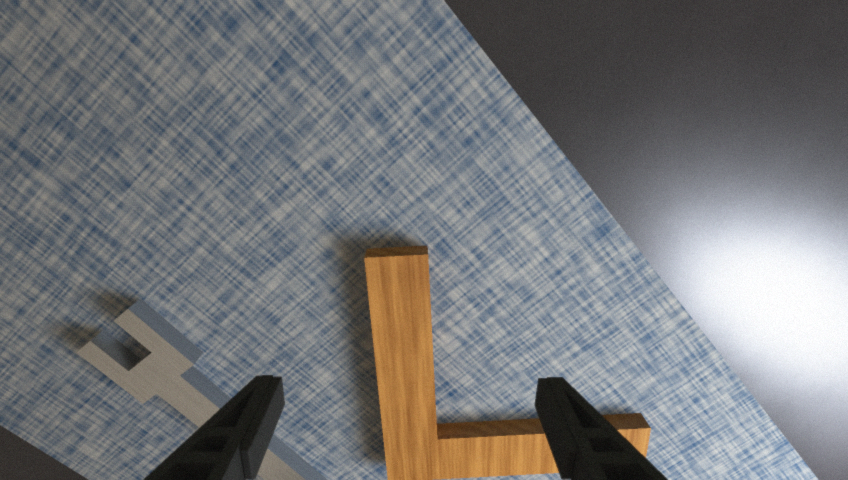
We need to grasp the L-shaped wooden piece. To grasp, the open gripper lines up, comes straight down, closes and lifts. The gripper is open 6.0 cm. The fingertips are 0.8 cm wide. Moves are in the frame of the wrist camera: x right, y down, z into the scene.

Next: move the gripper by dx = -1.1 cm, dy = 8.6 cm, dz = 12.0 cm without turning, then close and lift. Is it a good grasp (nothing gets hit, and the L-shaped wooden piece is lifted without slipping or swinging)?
No
